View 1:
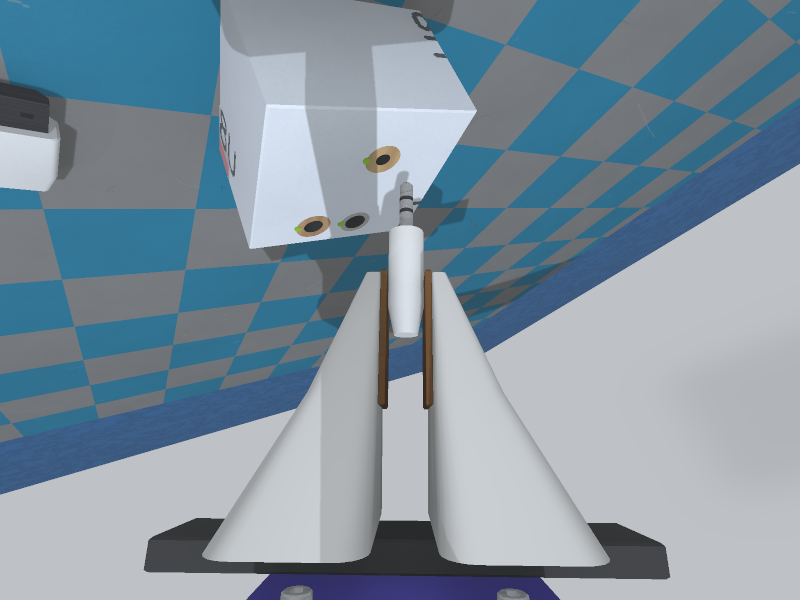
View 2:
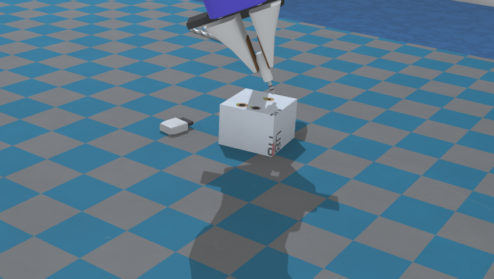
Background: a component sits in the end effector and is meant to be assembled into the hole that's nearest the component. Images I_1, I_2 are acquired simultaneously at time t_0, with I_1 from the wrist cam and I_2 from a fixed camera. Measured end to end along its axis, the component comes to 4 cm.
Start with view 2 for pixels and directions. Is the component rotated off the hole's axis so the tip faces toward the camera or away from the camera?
away
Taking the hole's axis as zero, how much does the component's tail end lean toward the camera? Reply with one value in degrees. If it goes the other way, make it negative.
2.7
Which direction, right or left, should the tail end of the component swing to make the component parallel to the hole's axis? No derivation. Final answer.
right
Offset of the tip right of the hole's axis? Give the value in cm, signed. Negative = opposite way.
0.38
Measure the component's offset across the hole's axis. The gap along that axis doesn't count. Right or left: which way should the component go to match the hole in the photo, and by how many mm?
Left, 3.8 mm
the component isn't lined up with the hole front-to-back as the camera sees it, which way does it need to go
back, away from the camera
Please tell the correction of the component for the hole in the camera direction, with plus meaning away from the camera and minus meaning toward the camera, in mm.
+3.8 mm
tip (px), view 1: (406, 184)
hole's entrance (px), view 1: (383, 159)
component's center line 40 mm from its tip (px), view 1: (405, 333)
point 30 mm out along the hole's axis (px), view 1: (427, 257)
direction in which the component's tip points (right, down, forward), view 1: [0.01, -0.96, 0.29]
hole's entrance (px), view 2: (268, 99)
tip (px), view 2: (273, 93)
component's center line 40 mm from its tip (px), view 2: (258, 53)
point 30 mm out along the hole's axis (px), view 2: (270, 67)
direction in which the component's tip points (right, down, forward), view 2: [0.33, 0.86, 0.39]
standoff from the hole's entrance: 0.69 cm
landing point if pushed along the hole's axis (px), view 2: (273, 100)
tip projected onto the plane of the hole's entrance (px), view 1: (397, 164)
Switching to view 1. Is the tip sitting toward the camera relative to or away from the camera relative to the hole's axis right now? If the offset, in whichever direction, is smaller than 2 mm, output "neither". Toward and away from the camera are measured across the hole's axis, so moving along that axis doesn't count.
away
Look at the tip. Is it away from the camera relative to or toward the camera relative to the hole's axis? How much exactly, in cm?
away, 0.46 cm
